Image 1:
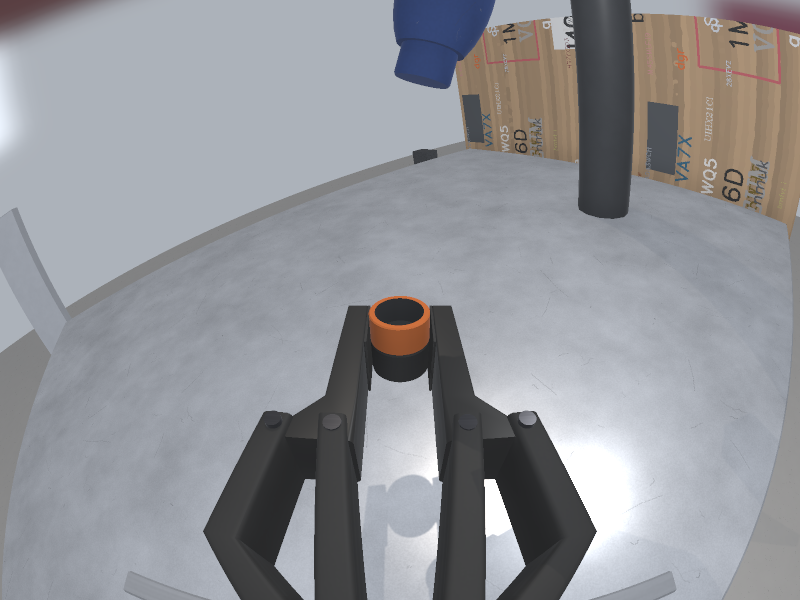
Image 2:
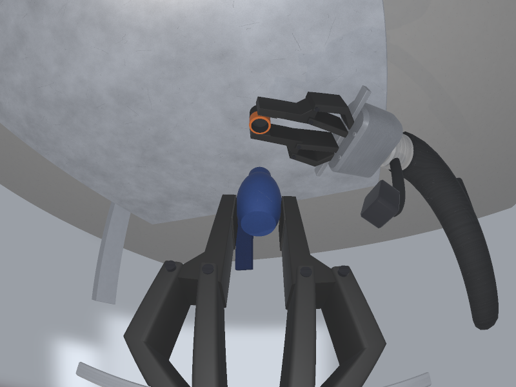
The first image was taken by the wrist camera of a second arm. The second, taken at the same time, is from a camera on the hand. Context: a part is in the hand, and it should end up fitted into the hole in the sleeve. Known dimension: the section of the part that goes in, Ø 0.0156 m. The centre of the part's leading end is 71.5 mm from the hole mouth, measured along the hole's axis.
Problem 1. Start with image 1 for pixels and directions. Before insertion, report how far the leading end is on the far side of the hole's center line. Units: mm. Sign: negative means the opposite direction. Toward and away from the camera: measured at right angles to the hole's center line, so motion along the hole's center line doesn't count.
3.0
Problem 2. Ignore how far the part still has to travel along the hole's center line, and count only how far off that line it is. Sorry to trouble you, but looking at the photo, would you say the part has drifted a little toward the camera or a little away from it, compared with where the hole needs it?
away
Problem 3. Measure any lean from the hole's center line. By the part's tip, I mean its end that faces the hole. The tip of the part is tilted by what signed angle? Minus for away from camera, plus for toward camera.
+6°
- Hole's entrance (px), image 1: [399, 311]
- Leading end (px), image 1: [421, 81]
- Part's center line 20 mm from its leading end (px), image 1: [439, 17]
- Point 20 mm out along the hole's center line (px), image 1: [397, 256]
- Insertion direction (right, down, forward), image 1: [0.02, 0.85, 0.52]
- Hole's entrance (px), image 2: [259, 125]
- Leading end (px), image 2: [259, 176]
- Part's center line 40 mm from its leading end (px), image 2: [258, 214]
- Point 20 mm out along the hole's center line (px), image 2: [260, 138]
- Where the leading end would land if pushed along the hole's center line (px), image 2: [259, 118]
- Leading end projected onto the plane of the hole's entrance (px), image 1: [421, 306]
